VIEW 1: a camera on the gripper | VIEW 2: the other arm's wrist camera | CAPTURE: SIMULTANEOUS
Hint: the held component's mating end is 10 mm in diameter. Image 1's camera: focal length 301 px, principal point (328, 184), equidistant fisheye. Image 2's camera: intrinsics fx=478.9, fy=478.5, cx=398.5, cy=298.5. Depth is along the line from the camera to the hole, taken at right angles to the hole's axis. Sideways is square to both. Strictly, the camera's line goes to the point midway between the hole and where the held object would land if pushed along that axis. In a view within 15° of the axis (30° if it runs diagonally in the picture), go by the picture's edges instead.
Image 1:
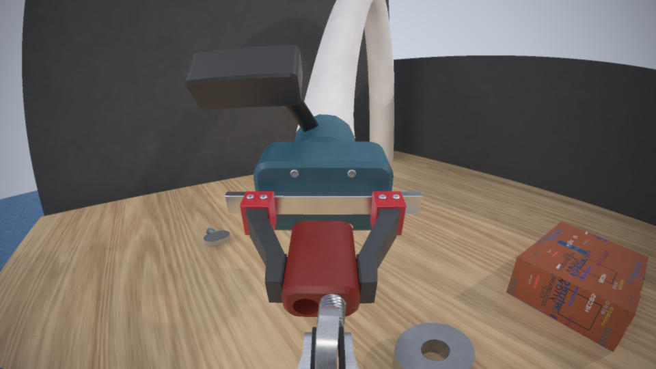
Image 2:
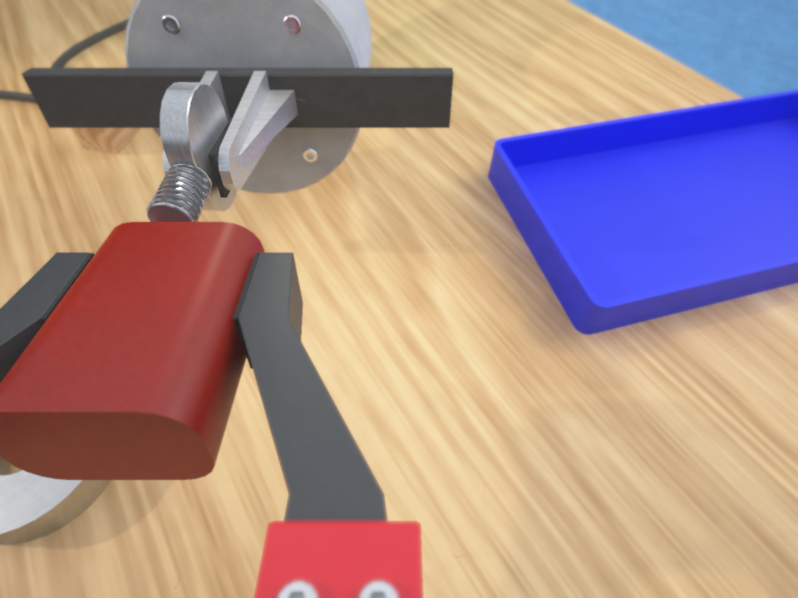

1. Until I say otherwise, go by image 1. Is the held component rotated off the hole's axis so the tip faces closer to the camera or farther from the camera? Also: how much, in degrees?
farther, 10°
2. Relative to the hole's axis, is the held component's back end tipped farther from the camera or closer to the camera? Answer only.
closer
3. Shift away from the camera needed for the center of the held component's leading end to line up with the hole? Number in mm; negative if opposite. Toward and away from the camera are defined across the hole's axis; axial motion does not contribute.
7.4
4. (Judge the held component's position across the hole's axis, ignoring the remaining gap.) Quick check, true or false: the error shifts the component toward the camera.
True
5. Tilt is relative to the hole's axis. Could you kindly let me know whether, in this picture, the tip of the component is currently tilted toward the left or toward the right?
The tip is tilted toward the right.
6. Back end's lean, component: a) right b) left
b
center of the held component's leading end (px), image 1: (332, 303)
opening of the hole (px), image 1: (306, 307)
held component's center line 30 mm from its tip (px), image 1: (326, 364)
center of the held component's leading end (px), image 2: (170, 220)
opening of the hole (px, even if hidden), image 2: (224, 257)
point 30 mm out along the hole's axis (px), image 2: (254, 185)
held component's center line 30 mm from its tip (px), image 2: (212, 135)
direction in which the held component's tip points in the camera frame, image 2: [-0.07, 0.81, -0.59]
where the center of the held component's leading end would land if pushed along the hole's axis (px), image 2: (164, 230)
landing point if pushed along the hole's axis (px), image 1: (332, 296)
